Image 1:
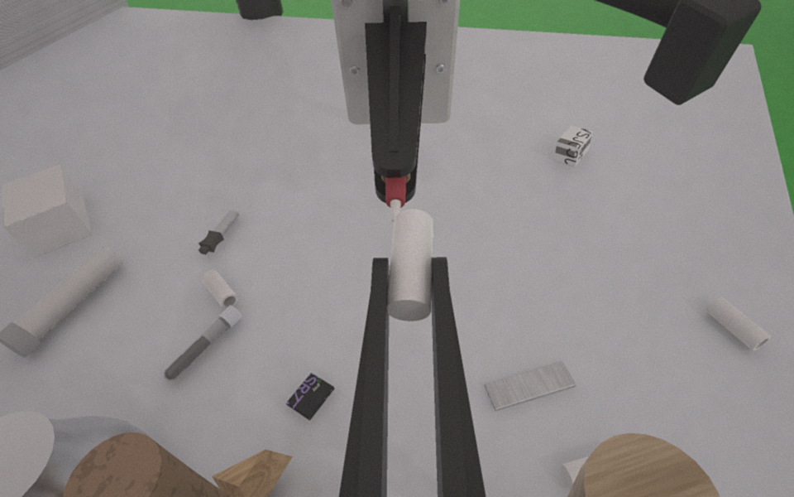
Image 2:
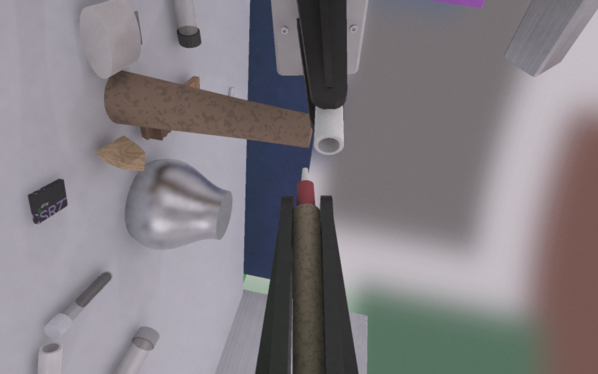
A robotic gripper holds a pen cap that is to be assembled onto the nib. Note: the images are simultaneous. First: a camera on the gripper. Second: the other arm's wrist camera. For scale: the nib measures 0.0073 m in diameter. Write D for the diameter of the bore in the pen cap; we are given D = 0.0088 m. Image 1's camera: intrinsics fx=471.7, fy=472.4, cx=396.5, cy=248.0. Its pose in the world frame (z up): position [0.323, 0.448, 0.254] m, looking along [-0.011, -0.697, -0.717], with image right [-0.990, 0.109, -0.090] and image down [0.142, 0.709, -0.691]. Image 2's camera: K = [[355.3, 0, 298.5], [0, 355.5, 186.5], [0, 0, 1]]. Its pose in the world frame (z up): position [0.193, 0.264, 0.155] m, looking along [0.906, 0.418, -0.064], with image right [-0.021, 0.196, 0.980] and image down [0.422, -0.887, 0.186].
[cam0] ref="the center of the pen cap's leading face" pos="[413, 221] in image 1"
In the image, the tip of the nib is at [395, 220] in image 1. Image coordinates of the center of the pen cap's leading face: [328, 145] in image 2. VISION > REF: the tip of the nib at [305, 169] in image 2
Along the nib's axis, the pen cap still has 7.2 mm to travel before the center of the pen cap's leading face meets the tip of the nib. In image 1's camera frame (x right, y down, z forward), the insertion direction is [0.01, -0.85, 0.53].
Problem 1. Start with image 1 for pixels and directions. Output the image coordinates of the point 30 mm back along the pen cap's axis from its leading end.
[408, 306]
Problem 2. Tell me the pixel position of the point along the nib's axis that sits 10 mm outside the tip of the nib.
[395, 245]
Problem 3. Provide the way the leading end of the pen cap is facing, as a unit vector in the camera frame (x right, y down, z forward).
[0.07, -0.81, 0.58]
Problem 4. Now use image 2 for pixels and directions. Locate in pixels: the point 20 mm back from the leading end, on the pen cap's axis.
[329, 111]
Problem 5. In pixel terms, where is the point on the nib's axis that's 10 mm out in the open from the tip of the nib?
[304, 149]
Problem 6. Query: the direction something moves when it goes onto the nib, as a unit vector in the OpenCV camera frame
[0.01, 0.84, -0.54]
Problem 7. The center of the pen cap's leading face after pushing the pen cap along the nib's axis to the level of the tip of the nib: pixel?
[329, 159]
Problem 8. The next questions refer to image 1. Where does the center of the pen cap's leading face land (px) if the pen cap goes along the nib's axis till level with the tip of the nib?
[413, 202]
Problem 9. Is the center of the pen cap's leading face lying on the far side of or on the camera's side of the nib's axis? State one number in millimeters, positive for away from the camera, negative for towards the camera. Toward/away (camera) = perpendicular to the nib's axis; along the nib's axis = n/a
-9.8
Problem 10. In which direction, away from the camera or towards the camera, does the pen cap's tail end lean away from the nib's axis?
Towards
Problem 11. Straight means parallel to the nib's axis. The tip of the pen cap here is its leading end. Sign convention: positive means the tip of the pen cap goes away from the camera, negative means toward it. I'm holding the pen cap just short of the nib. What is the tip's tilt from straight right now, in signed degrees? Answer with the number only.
4
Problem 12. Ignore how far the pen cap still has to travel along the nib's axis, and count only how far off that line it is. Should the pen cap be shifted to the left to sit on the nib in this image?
Yes
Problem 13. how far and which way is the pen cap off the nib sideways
5.9 mm right
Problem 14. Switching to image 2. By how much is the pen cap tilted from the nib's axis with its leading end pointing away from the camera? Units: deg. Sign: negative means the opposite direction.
-3
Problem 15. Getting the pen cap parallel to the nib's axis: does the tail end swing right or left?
Left
